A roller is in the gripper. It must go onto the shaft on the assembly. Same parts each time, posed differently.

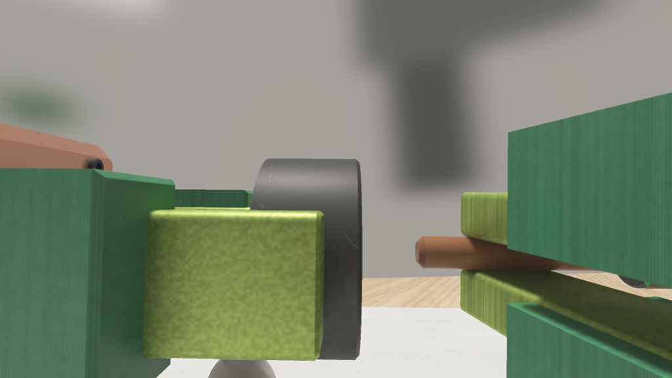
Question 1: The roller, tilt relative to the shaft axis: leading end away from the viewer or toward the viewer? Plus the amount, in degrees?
0°
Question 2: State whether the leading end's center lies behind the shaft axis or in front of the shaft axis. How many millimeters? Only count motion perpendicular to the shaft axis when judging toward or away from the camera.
In front, 5.8 mm
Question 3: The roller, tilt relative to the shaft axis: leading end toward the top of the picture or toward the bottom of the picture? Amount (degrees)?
0°
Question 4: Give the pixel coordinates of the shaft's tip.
(416, 252)

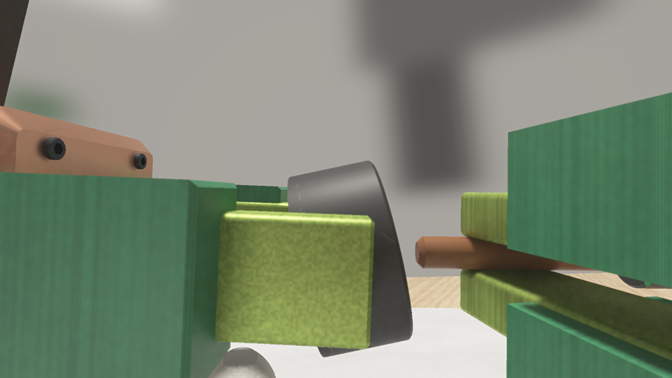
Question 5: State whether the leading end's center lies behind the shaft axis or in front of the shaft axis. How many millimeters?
Behind, 1.9 mm
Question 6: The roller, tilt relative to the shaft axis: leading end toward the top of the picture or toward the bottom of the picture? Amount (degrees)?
Up, 12°
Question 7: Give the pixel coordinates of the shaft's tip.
(416, 252)

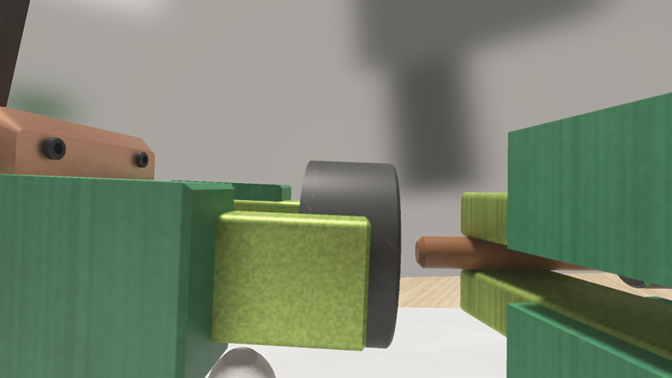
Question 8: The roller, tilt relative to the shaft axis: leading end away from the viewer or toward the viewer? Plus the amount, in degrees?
Toward, 1°
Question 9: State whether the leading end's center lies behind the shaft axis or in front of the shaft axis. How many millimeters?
Behind, 1.4 mm
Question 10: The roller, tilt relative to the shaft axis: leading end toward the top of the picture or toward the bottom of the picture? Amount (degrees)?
Down, 2°
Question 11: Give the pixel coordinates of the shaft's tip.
(416, 252)
